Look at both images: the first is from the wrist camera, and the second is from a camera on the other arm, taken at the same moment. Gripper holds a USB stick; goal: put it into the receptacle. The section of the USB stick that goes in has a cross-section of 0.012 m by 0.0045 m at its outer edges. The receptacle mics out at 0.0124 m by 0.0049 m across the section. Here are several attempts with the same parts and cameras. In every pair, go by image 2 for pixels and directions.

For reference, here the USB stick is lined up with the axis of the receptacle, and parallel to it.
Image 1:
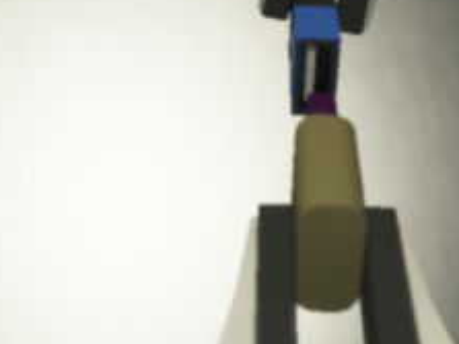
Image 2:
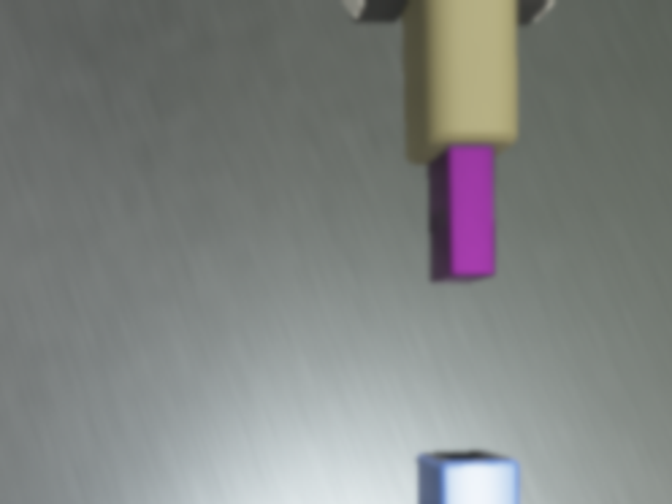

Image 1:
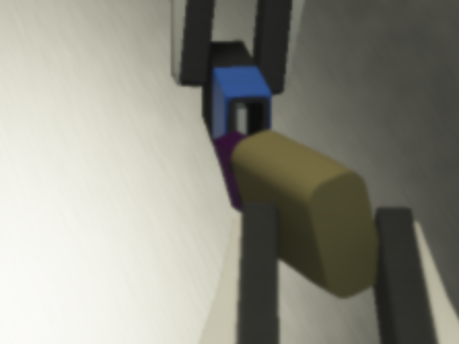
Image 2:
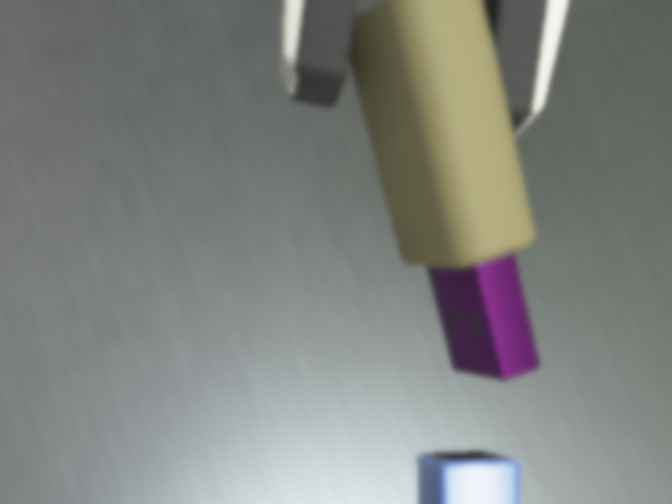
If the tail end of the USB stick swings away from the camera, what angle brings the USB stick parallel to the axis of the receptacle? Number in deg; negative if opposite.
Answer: 12
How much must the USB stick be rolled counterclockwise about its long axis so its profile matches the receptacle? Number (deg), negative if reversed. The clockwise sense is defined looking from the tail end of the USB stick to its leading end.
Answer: -14
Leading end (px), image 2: (495, 370)
